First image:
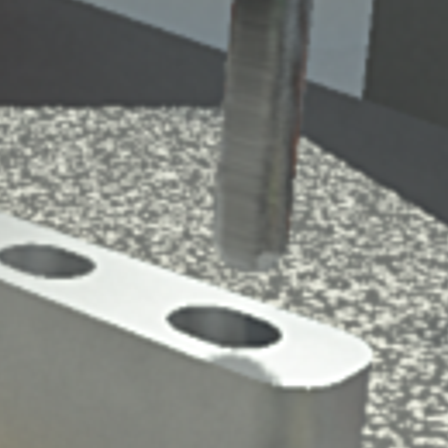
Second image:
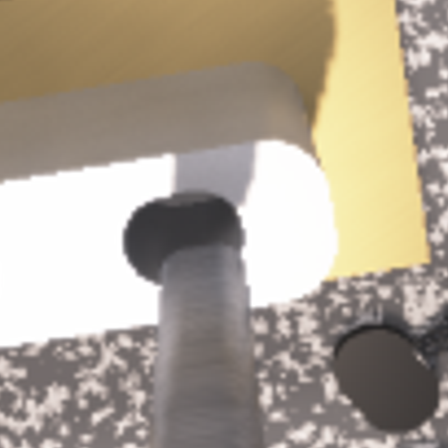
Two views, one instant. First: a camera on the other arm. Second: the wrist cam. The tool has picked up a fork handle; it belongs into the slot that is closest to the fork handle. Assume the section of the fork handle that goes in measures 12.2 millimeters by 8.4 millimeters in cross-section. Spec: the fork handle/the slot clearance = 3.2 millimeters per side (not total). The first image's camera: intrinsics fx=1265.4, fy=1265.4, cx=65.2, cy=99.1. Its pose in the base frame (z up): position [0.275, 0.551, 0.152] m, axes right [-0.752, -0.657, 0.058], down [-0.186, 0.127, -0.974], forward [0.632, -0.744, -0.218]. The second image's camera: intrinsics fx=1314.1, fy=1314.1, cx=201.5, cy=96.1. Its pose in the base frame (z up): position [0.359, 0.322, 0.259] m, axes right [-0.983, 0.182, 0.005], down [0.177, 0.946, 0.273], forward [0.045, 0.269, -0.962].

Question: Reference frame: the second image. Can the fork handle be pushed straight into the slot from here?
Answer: Not yet. Shift the fork handle 2.9 mm left. Then slide it straight in.
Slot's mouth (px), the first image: [223, 326]
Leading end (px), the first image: [247, 266]
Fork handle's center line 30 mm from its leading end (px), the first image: [265, 72]
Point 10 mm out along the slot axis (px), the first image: [229, 265]
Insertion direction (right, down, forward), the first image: [-0.06, 0.97, 0.22]
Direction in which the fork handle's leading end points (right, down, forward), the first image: [-0.06, 0.97, 0.22]
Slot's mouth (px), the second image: [183, 239]
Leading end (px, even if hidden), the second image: [203, 263]
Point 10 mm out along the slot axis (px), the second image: [182, 266]
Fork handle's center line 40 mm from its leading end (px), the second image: [206, 404]
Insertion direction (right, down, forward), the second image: [0.00, -0.27, 0.96]
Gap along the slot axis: 10.7 mm
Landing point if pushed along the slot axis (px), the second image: [203, 234]
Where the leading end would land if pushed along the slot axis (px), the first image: [241, 331]
